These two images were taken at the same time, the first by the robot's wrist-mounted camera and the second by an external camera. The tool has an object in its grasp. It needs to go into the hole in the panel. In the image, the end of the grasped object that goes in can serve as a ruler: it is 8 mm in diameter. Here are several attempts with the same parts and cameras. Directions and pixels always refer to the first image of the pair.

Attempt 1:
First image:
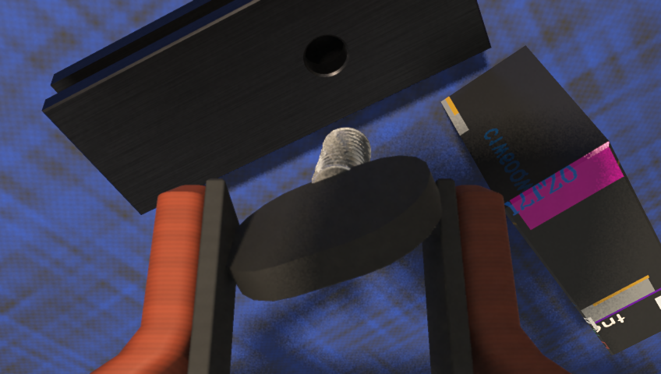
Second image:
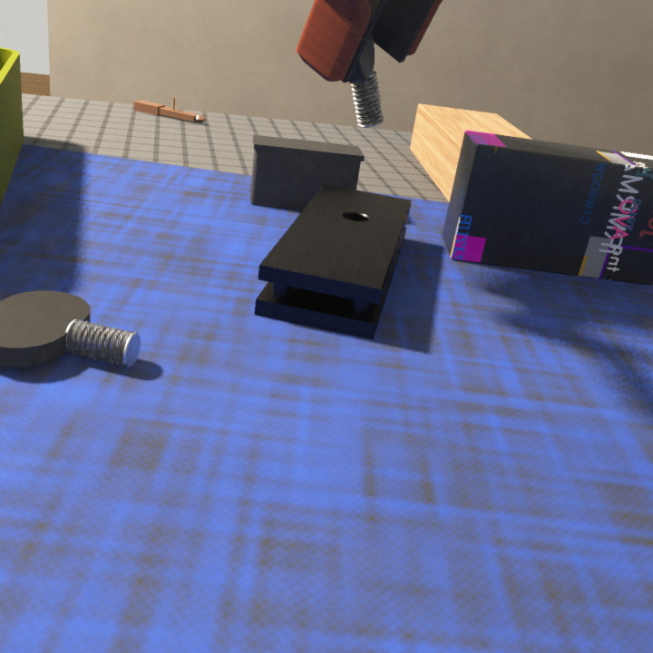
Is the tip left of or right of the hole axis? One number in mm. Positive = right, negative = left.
-1.6
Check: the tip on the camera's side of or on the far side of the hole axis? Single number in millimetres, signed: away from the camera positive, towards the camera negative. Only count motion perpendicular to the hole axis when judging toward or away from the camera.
+0.5
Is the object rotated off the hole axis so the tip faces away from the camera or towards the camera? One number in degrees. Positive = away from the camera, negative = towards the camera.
+16
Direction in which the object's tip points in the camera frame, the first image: [0.11, -0.46, 0.88]

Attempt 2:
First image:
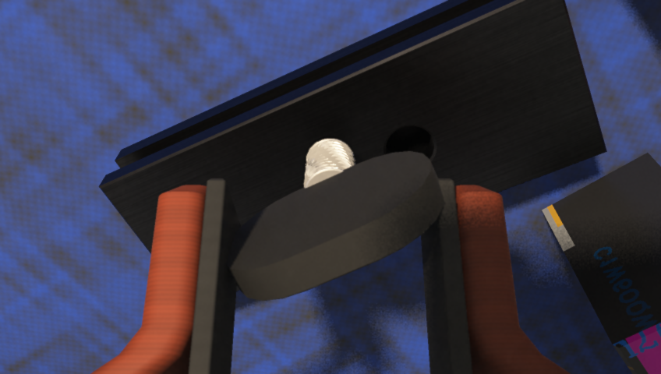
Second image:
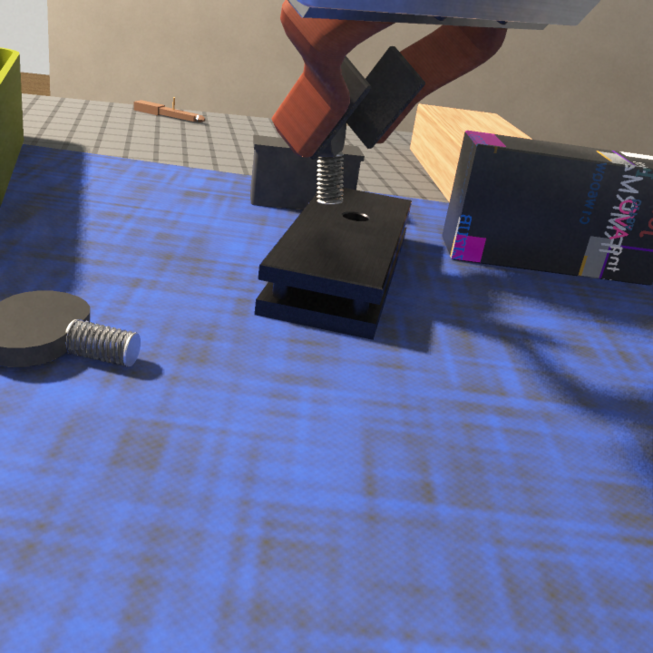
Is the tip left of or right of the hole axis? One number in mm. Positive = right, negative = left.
-13.3
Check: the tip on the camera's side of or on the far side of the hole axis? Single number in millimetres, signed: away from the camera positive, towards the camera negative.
-3.1
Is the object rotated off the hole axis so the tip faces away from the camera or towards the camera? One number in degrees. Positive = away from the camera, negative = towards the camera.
+9
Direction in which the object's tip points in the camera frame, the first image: [-0.01, -0.37, 0.93]

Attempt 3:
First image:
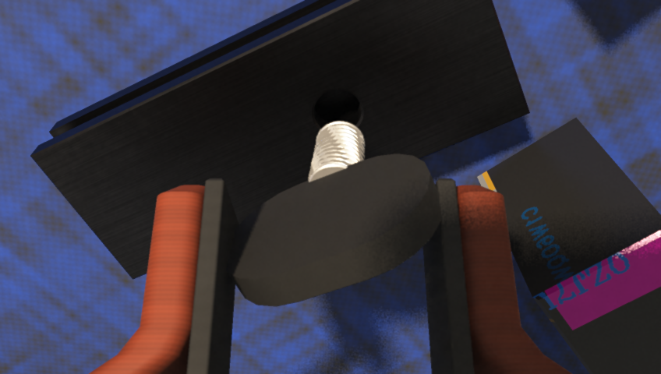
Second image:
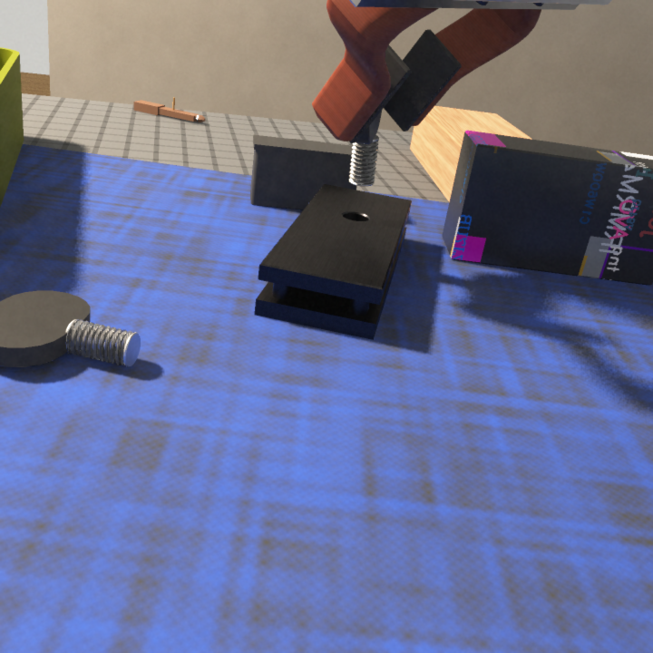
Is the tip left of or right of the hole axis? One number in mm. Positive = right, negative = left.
0.0
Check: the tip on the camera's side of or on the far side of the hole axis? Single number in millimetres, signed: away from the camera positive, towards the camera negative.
+0.1
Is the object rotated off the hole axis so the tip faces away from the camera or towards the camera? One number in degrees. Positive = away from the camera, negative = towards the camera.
+1
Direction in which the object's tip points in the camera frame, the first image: [0.07, -0.51, 0.86]

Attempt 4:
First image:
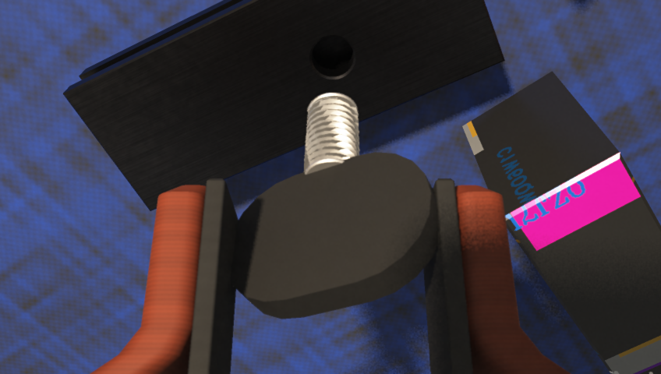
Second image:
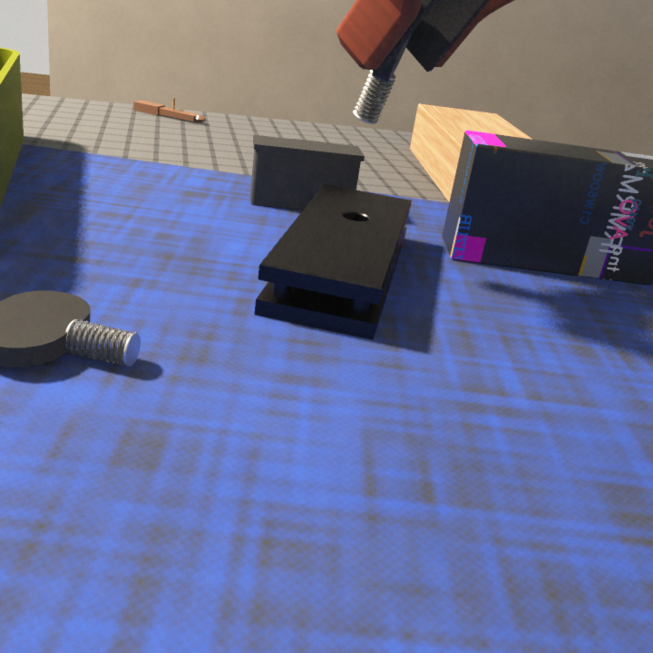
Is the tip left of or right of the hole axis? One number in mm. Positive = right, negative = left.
0.0
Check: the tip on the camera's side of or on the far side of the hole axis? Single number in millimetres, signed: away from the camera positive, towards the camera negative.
-2.2
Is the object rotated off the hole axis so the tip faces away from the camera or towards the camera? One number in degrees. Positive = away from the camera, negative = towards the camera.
-17
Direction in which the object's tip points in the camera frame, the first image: [0.02, -0.74, 0.67]

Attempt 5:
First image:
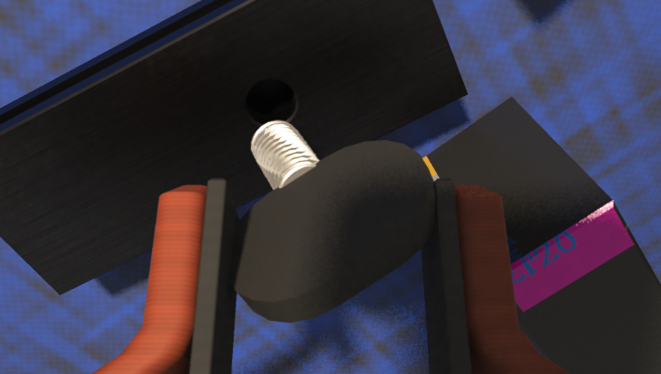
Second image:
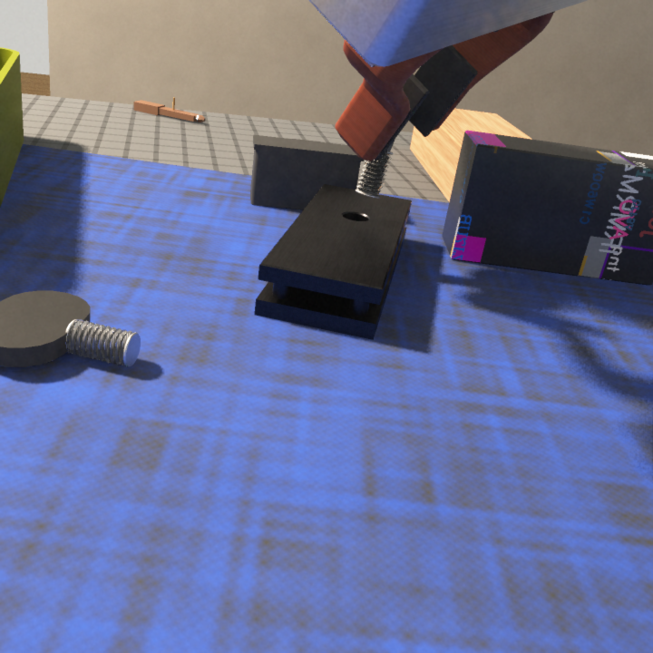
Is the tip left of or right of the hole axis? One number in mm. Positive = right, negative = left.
-0.5
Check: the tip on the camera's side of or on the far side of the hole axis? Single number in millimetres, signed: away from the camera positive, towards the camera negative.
+2.9
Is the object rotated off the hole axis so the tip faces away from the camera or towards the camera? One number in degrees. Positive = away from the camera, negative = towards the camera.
-3
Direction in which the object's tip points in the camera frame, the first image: [-0.37, -0.51, 0.78]
